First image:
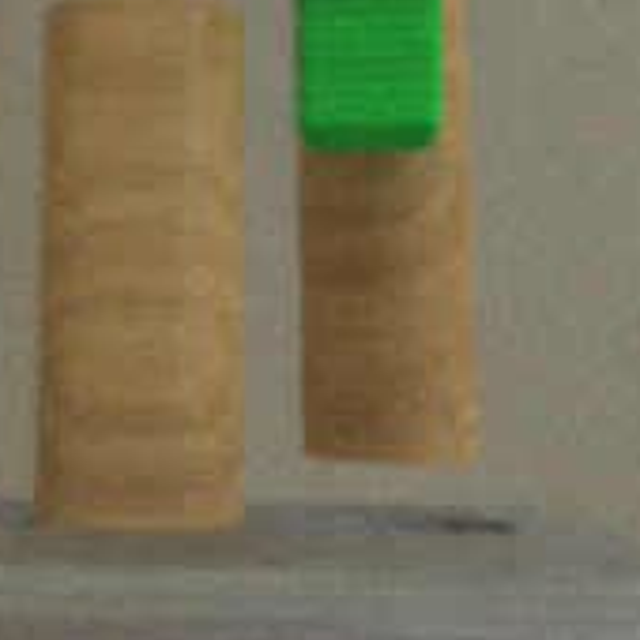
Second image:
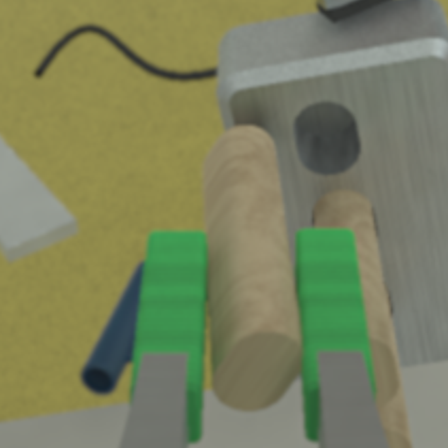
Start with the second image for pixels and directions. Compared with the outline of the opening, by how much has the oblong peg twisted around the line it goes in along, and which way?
Clockwise, 42°.
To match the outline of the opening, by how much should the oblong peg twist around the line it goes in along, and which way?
Anticlockwise, 42°.
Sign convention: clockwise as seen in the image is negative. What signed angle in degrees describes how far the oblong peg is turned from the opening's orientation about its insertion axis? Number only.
-42
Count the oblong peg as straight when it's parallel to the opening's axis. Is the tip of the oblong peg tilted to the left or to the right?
The tip is tilted to the left.
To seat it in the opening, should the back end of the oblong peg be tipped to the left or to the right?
left
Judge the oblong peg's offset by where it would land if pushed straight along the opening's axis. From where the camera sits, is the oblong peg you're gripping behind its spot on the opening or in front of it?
Behind
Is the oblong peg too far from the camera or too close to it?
Too far from the camera, by 0.7 mm.
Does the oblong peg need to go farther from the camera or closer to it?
Closer to the camera, by 0.7 mm.
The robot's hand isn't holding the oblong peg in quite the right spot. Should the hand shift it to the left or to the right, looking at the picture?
It should shift it to the right.
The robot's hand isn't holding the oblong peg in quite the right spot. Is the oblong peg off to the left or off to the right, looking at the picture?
It's off to the left.
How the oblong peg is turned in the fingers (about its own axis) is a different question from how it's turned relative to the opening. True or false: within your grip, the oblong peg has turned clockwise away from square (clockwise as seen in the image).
True
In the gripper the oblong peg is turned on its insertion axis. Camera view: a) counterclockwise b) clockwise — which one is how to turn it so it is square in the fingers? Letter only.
a
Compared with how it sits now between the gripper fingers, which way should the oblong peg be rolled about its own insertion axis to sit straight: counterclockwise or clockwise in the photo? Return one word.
counterclockwise
